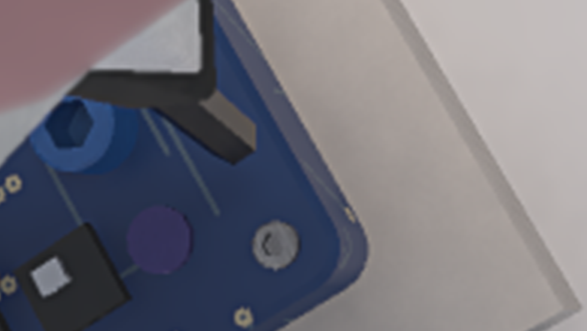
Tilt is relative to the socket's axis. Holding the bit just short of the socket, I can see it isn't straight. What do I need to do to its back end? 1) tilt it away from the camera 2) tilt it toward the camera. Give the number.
1

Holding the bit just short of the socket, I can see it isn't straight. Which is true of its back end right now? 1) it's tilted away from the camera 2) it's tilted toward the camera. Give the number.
2

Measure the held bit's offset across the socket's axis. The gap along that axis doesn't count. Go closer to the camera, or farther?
Farther.

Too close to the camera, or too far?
Too close.

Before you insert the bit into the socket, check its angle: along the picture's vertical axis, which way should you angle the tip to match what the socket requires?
Up

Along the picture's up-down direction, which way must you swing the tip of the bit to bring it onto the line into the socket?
Upward

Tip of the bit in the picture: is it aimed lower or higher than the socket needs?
lower
